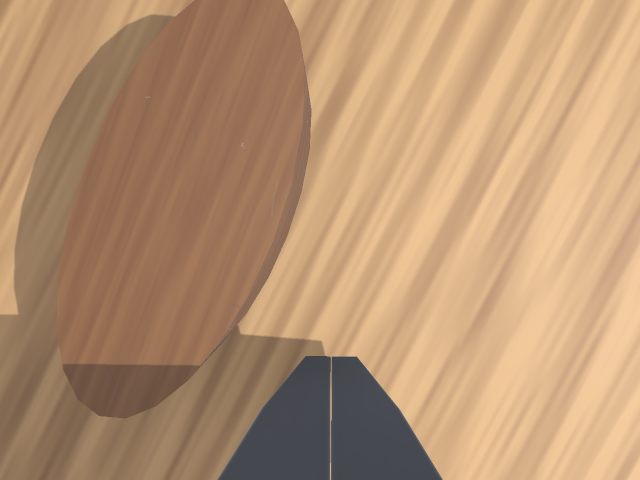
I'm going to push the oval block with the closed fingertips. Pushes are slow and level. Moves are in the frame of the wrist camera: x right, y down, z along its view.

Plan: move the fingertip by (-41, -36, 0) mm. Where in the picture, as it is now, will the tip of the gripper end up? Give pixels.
(186, 244)

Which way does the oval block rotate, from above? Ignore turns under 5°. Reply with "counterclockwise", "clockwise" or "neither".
clockwise

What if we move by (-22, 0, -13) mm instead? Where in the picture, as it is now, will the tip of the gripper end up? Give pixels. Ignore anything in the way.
(244, 385)
